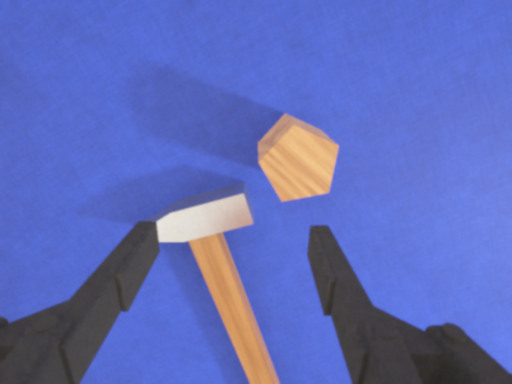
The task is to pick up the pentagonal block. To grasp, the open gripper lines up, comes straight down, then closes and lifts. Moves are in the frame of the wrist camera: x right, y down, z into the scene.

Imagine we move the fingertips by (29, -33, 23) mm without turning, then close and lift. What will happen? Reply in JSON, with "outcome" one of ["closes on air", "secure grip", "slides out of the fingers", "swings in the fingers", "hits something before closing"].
{"outcome": "closes on air"}
